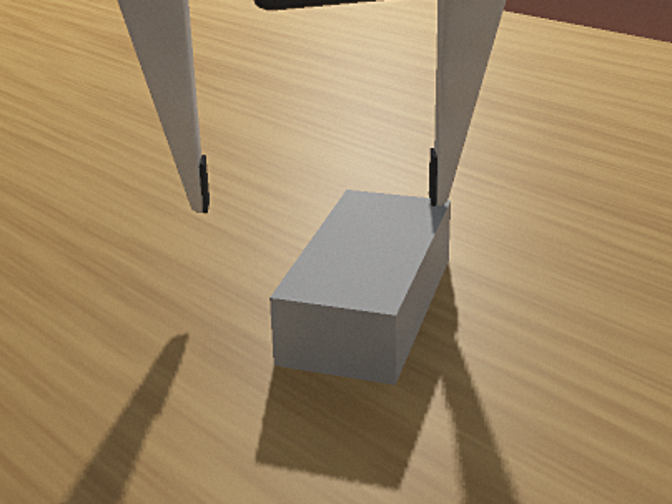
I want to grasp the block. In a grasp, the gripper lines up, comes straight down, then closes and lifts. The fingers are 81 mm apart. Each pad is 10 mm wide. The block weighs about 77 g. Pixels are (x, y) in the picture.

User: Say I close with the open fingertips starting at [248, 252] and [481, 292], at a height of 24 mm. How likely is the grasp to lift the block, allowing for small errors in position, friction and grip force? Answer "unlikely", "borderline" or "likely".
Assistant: borderline
